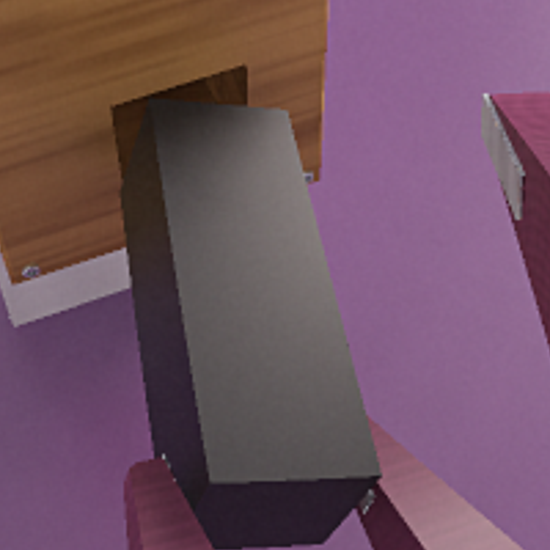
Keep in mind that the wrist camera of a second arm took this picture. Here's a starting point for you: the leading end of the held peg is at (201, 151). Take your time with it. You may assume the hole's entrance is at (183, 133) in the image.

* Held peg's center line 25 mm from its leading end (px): (217, 241)
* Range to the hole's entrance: 25.8 cm
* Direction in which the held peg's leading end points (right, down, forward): [-0.18, -0.69, 0.70]
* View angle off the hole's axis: 50 degrees
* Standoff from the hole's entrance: 8.5 mm
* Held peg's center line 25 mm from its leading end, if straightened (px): (245, 233)
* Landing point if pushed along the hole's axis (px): (187, 126)

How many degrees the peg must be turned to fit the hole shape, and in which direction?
17° counterclockwise

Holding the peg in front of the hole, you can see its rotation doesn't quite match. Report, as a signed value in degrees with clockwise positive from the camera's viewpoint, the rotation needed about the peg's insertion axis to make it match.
-17 degrees

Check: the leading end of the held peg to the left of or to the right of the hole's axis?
Right

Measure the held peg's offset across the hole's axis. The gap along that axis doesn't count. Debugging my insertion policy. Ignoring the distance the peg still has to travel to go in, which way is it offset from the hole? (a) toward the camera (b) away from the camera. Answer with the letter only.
a

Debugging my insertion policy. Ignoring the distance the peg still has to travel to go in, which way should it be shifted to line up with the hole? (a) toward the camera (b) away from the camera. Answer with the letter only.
b

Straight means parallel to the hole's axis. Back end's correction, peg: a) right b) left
a

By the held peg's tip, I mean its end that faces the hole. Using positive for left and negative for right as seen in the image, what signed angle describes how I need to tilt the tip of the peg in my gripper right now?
13°
